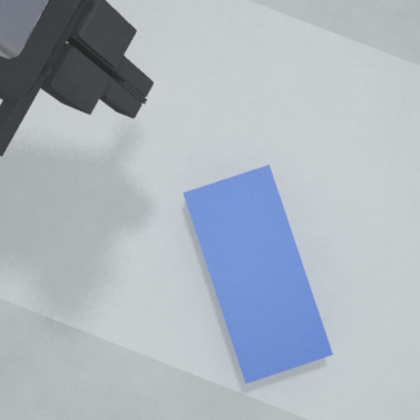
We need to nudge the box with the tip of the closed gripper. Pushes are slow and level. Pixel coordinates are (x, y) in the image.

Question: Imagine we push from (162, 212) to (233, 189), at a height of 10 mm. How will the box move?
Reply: It slides, and turns clockwise by about 25° (seen from above).
